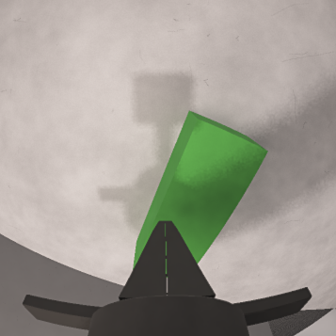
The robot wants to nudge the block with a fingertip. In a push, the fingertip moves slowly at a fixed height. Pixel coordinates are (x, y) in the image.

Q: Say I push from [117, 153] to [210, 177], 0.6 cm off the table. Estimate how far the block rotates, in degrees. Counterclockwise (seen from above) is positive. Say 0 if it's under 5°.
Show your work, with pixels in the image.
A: In the image, it goes mostly right.
The center of mass is at [188, 207]. Projected to the push's height, it's at [186, 198].
The push's line passes above the center of mass.
Pushing right, above the center of mass, turns it clockwise.
Answer: -35
